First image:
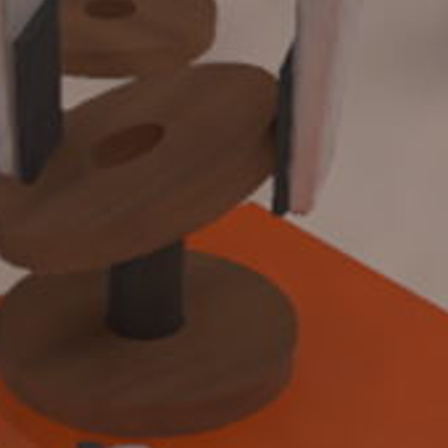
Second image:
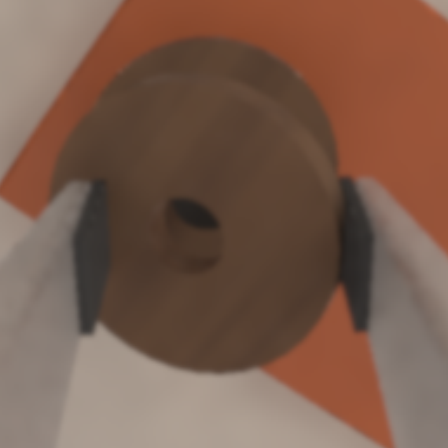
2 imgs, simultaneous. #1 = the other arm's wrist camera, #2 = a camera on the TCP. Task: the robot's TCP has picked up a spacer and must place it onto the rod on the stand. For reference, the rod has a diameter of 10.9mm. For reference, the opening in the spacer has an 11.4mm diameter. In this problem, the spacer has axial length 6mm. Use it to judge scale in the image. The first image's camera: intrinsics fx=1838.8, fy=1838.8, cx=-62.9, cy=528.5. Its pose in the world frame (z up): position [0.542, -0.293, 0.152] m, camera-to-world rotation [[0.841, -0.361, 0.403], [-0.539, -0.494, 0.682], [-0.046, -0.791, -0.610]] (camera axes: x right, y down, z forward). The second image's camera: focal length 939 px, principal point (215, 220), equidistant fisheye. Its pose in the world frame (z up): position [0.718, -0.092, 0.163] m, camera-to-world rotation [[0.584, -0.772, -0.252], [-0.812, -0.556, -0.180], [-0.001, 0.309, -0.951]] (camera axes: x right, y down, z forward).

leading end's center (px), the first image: (139, 182)
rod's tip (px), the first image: (147, 230)
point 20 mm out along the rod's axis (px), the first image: (150, 95)
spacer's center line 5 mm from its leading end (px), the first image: (126, 150)
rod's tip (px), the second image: (207, 196)
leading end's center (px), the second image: (200, 221)
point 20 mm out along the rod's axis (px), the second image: (205, 239)
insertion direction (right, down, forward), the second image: [0.00, -0.31, 0.95]
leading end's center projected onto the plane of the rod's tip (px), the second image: (201, 205)
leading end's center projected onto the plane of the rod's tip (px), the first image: (138, 234)

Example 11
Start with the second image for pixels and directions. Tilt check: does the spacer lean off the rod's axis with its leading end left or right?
right

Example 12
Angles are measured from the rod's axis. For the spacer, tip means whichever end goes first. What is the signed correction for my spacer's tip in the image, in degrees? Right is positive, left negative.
-20.7°

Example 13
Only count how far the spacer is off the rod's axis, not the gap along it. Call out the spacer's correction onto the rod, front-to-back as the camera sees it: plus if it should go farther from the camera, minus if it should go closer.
-1 mm

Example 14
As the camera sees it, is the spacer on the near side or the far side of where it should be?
the far side

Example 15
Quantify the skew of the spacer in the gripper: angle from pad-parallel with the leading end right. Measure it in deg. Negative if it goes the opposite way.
20.8

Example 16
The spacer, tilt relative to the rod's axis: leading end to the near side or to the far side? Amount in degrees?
5.4° to the near side

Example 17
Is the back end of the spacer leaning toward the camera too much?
No

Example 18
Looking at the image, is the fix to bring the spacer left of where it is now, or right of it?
The fix is to bring it right.

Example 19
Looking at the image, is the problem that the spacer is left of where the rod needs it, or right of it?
It's left of it.

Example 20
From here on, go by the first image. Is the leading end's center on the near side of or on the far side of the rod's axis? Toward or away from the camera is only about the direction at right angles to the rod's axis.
near side

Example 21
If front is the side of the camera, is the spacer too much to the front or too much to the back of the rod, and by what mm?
Too much to the front, 1 mm.

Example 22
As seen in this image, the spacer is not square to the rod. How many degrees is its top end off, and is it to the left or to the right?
21.3 degrees, to the left

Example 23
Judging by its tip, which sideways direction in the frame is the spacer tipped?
Right
